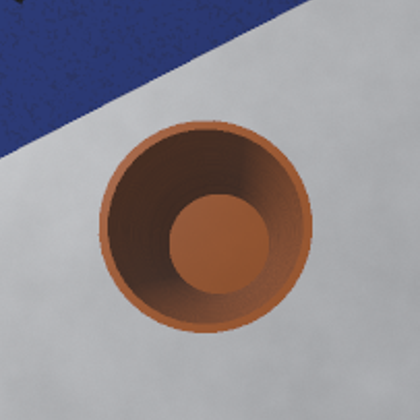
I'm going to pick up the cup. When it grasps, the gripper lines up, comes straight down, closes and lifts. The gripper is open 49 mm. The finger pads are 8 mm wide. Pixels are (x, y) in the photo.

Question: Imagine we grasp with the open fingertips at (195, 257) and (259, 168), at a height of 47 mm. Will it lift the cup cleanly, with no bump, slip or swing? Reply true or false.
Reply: false
